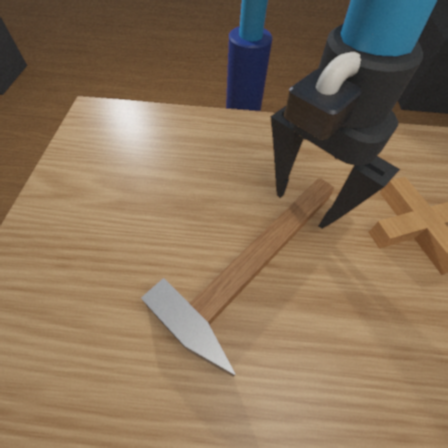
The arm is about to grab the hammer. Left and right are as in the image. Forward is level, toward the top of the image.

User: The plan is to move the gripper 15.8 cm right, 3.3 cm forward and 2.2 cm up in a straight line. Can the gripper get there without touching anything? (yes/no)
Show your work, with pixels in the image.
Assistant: Path of the gripper's tip: (300, 210) to (424, 181)
Height above the table: 1.4 cm to 3.6 cm
After 3.1 cm, a finger hits the hammer at (307, 189).
Answer: no
